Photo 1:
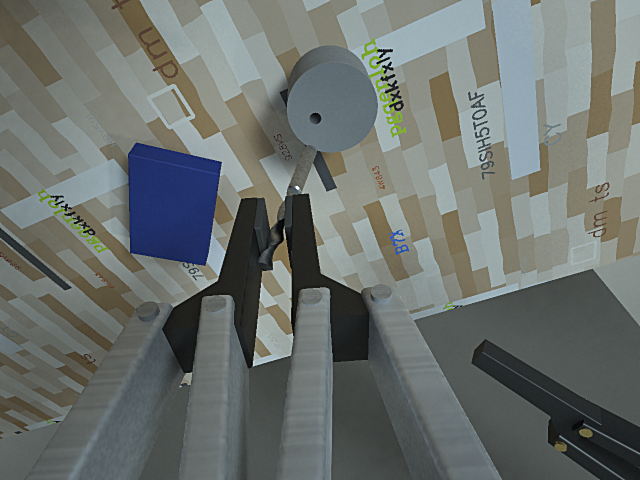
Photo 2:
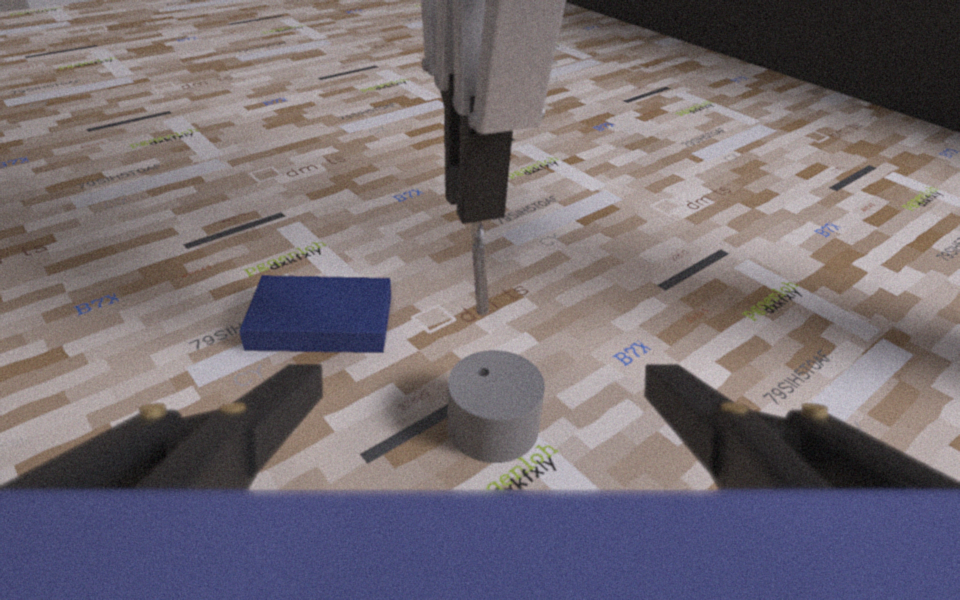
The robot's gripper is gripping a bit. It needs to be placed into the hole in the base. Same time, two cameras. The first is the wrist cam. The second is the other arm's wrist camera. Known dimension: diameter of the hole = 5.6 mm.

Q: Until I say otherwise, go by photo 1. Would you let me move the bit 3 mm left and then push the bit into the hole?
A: No. That move goes the wrong way. Tilt the bit's back end 13° right, pivoting on its leading end. Shift the bit 3 mm right. Then slide it straight in.
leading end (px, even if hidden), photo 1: (310, 150)
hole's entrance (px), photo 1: (315, 118)
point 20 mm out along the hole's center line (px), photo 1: (317, 137)
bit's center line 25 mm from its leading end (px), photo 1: (297, 183)
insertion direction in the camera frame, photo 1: [-0.04, -0.65, 0.76]
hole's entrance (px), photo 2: (483, 371)
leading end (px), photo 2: (482, 313)
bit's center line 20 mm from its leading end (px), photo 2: (480, 269)
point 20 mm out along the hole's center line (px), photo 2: (485, 337)
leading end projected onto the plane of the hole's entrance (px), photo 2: (480, 367)
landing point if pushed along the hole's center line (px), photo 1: (308, 119)
